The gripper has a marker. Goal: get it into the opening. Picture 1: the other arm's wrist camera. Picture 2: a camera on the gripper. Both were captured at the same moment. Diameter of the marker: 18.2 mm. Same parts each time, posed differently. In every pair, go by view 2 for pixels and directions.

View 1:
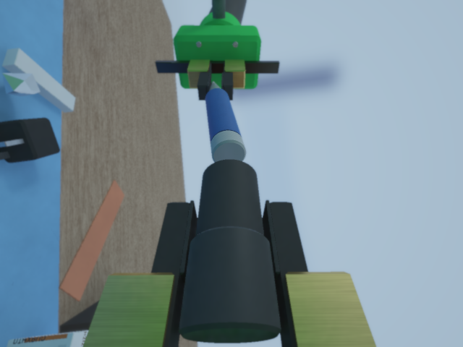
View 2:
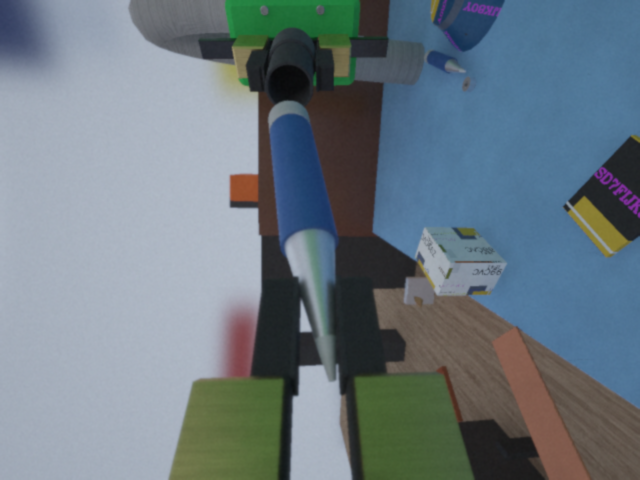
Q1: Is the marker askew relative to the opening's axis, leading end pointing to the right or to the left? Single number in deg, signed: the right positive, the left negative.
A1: -8

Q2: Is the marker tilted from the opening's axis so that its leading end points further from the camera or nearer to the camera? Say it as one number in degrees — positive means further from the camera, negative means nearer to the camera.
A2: -4

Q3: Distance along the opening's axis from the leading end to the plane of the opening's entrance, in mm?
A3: 20.9 mm

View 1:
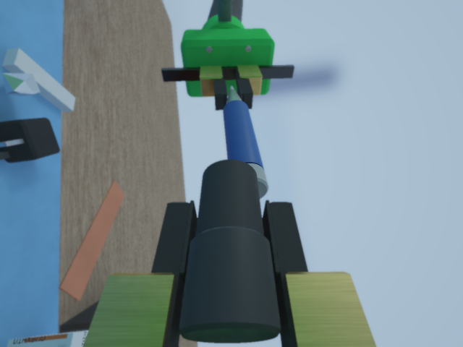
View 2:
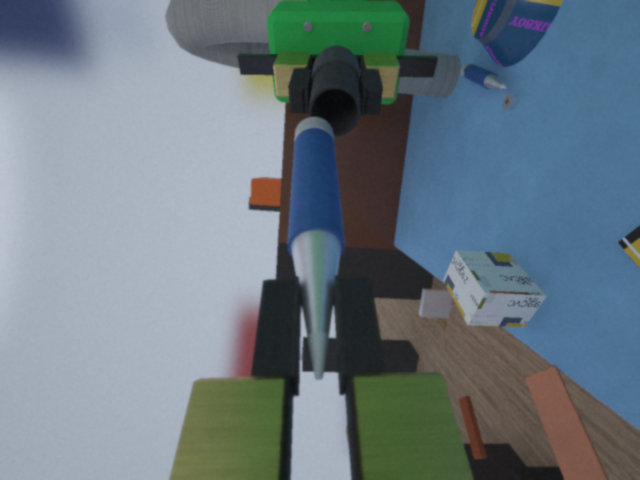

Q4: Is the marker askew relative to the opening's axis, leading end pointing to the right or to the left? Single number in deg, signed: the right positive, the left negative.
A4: -4

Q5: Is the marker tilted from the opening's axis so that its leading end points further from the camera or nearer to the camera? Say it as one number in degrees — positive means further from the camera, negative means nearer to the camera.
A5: 0

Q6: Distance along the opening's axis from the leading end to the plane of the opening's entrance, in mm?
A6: 0.7 mm

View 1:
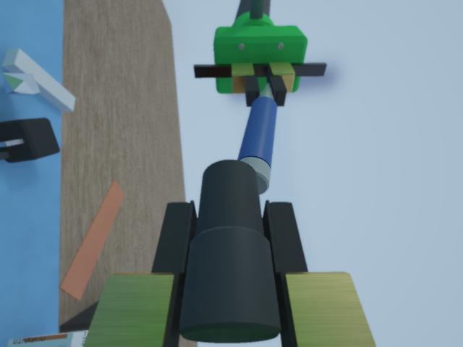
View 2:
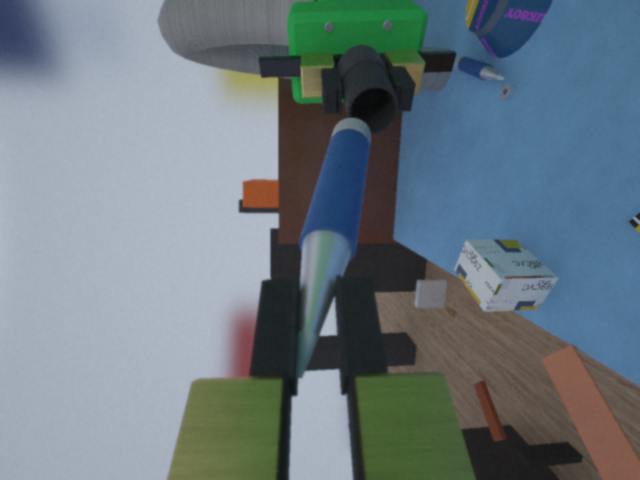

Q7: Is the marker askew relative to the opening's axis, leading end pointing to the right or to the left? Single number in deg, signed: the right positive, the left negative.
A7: 11

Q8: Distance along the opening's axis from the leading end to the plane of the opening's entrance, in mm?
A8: 4.2 mm

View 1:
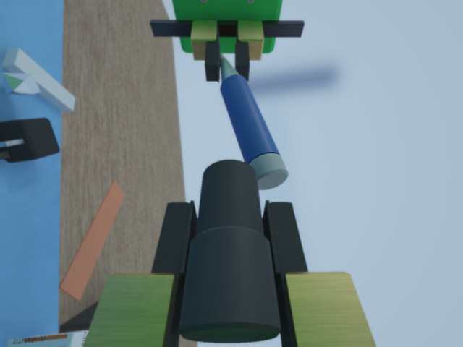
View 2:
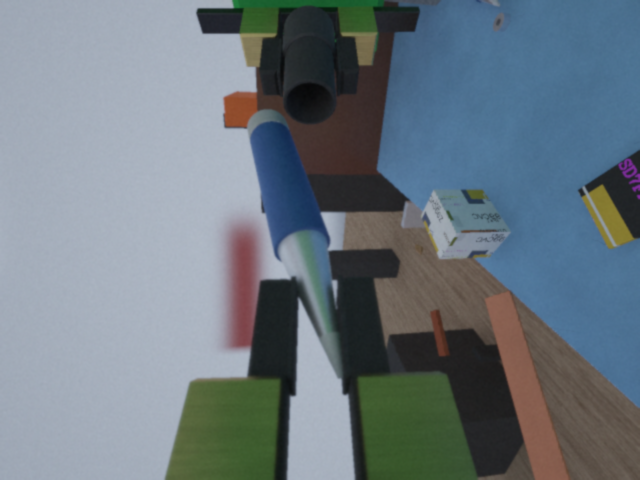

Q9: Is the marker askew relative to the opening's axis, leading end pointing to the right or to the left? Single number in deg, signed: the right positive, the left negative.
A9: -12

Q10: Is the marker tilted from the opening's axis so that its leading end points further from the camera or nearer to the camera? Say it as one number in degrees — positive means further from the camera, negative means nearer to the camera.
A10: 13

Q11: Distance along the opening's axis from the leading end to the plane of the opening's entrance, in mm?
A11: 5.1 mm

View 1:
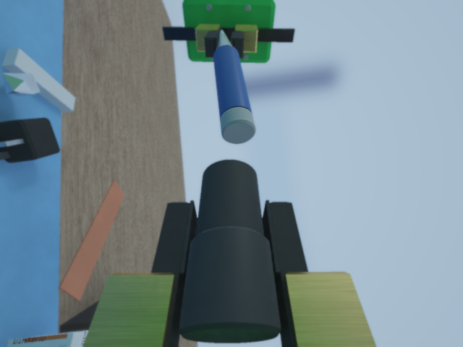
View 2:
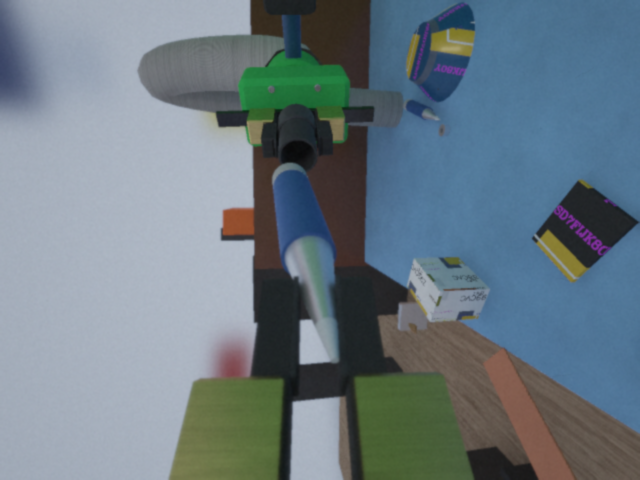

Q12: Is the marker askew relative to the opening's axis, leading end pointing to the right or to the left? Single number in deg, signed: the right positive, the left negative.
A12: -5

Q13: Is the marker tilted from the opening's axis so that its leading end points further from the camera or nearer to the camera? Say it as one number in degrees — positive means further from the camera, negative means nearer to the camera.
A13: 11

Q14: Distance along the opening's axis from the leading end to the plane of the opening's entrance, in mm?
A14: 29.2 mm

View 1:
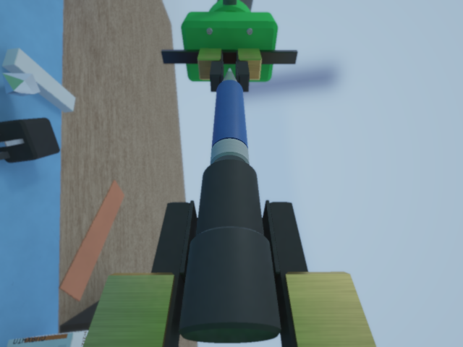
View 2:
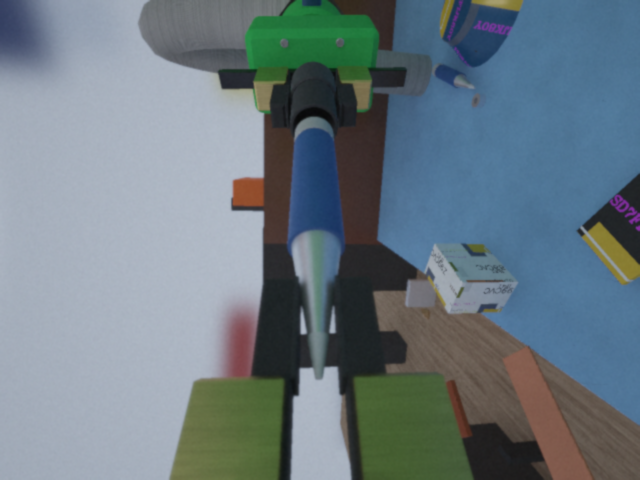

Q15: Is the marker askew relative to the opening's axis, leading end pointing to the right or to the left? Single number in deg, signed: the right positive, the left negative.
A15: 0

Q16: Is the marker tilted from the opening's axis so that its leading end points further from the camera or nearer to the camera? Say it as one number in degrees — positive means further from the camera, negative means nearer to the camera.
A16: 0

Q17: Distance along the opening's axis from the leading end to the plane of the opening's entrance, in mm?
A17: 6.3 mm
